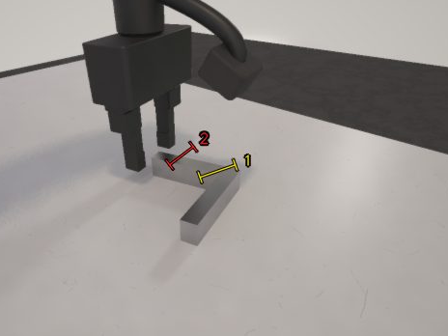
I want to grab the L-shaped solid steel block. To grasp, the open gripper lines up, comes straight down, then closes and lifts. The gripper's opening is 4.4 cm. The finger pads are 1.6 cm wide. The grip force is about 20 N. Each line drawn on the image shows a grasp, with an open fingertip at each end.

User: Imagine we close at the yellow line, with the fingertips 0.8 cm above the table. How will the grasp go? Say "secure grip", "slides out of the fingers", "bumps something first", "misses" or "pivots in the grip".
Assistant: bumps something first
